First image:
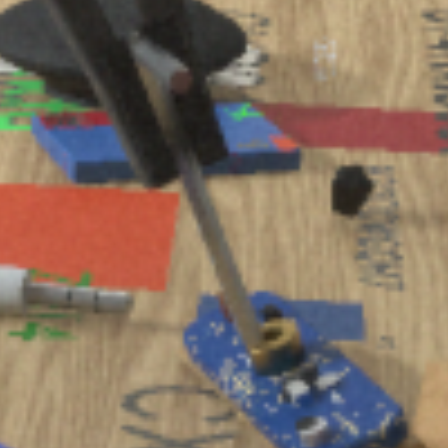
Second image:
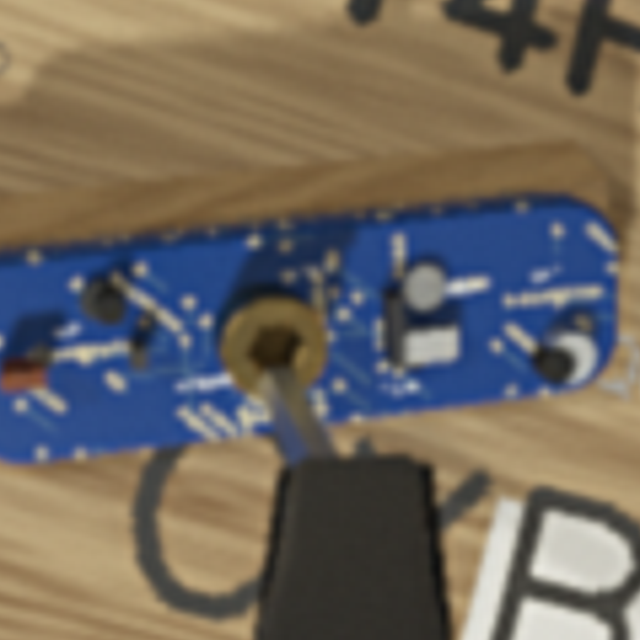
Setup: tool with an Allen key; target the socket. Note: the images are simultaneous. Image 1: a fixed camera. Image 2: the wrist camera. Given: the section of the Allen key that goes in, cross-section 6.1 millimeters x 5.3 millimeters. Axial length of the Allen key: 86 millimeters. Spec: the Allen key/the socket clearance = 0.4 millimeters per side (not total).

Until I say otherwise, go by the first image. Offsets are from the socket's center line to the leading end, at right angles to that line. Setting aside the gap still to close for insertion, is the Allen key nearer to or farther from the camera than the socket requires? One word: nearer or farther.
nearer
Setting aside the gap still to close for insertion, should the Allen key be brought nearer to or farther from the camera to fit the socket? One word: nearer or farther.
farther
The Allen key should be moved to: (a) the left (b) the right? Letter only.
b
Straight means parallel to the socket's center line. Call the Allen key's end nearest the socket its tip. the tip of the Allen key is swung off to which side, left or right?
right
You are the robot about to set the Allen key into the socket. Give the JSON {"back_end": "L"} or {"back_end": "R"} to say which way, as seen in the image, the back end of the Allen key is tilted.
{"back_end": "L"}
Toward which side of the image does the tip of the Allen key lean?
Right
